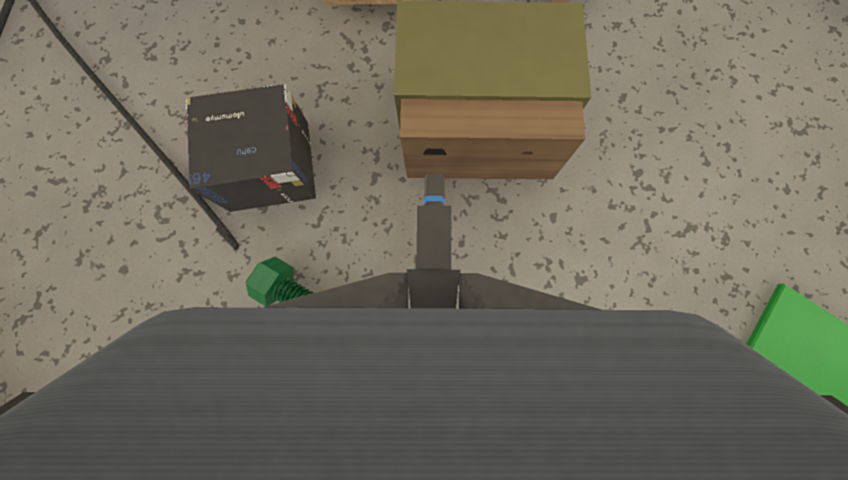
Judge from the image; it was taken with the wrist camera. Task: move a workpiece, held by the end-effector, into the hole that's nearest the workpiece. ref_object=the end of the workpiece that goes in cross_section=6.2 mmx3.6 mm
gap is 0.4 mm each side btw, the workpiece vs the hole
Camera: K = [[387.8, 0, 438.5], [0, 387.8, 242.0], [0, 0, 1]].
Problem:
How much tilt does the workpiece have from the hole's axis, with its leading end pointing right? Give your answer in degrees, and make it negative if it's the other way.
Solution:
0
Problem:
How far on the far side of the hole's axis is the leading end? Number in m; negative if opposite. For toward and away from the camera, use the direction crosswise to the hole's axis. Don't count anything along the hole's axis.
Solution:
0.0000
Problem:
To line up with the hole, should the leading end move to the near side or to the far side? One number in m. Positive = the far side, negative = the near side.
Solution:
0.0000
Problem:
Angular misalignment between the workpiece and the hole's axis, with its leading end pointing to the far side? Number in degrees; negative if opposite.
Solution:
0
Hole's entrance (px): (434, 152)
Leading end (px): (434, 176)
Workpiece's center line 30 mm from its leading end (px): (433, 279)
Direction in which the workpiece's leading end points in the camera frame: [0.01, -0.98, 0.22]
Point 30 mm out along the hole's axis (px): (433, 252)
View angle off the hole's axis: 64°
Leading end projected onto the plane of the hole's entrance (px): (434, 152)
